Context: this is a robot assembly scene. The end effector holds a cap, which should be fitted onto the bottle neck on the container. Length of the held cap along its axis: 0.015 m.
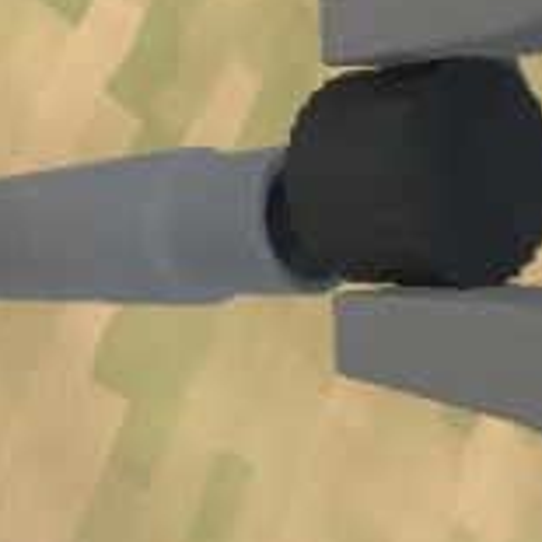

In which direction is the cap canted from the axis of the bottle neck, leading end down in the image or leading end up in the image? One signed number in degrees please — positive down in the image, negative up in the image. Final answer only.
-3

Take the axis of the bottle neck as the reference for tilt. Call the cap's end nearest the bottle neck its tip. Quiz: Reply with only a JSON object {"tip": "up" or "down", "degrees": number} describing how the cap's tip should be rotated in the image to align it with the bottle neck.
{"tip": "down", "degrees": 3}

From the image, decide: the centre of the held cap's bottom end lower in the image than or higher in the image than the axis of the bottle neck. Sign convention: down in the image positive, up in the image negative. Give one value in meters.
-0.004

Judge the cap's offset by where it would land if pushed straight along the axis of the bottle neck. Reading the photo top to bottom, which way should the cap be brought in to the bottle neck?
Toward the bottom

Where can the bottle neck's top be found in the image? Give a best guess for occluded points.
(313, 218)

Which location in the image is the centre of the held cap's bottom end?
(362, 177)

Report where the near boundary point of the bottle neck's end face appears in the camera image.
(254, 223)

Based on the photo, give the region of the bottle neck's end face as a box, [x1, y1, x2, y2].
[254, 142, 368, 294]

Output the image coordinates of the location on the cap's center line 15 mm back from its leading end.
(481, 172)

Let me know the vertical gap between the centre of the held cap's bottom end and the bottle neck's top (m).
0.008 m

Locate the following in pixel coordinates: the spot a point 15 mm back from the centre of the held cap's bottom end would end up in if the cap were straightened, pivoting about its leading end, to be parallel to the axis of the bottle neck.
(479, 165)

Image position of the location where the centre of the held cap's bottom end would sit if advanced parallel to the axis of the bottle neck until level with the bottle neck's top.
(310, 182)

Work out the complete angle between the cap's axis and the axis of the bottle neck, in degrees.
3 degrees
